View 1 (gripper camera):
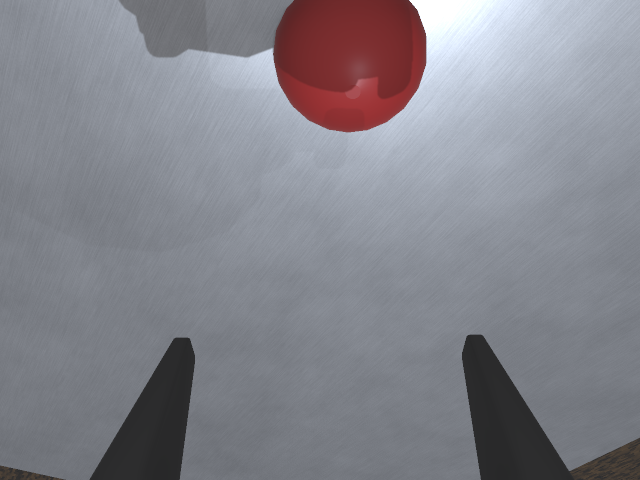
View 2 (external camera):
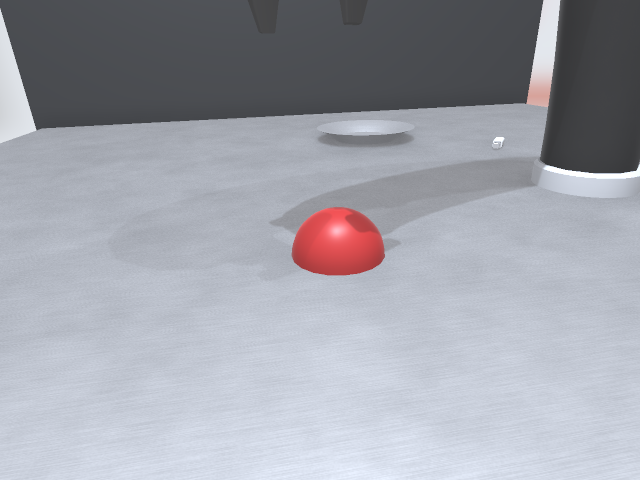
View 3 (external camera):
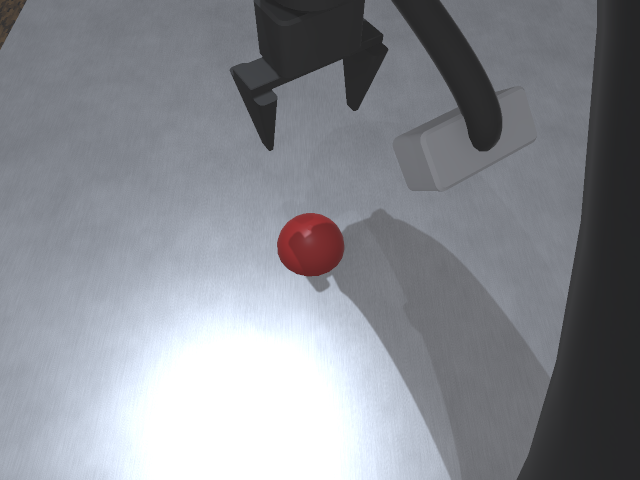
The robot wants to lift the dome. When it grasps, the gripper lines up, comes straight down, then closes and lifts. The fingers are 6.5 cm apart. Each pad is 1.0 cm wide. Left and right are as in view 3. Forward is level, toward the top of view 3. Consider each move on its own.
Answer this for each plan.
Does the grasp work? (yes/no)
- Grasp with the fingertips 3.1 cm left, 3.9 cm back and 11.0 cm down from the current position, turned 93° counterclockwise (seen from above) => no
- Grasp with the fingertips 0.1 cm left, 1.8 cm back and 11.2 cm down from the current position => no
